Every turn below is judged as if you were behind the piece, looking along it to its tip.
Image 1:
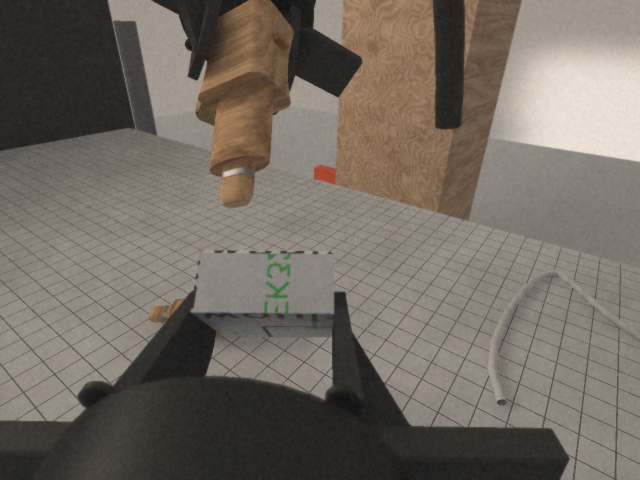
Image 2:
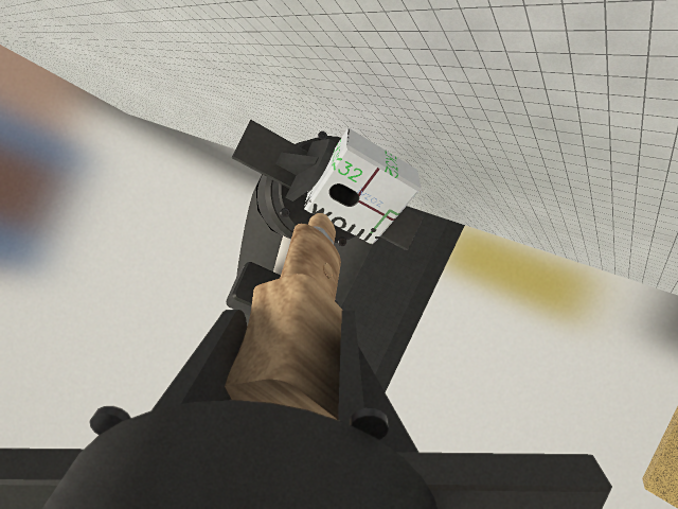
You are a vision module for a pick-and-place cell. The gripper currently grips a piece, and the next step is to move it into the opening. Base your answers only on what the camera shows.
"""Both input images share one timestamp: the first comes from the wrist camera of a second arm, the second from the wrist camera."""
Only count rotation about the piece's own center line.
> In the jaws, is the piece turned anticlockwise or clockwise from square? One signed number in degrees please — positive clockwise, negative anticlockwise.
-29
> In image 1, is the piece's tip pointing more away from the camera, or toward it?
toward
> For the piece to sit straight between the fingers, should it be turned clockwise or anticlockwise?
clockwise
